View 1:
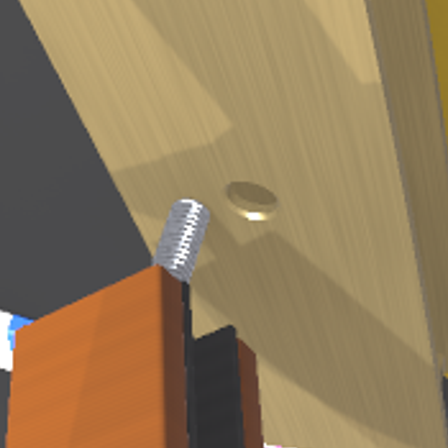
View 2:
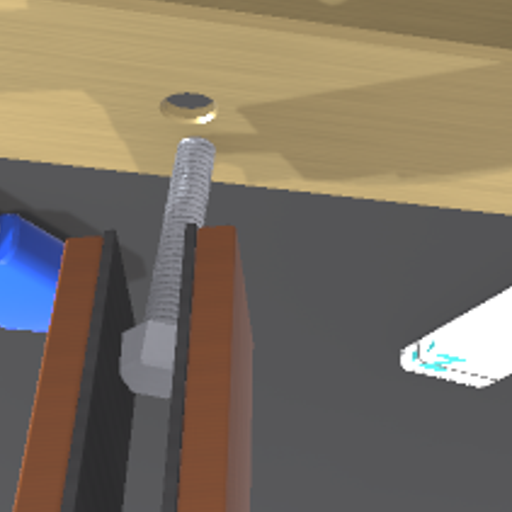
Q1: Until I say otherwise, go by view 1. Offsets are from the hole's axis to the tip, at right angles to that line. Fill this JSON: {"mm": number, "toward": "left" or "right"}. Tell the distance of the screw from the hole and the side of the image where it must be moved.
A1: {"mm": 5.0, "toward": "right"}
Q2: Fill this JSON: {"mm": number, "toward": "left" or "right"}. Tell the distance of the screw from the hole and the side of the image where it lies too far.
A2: {"mm": 5.0, "toward": "left"}
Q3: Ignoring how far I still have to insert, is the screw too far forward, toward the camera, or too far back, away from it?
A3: It's too far back.
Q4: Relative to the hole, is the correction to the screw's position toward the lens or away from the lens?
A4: Toward the lens
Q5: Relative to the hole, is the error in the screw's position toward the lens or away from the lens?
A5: Away from the lens
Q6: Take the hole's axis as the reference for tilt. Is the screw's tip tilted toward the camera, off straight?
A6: No.
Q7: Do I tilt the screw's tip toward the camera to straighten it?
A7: Yes.
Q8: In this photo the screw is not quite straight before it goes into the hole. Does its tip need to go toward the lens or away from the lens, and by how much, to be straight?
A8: Toward the lens, 8.1°
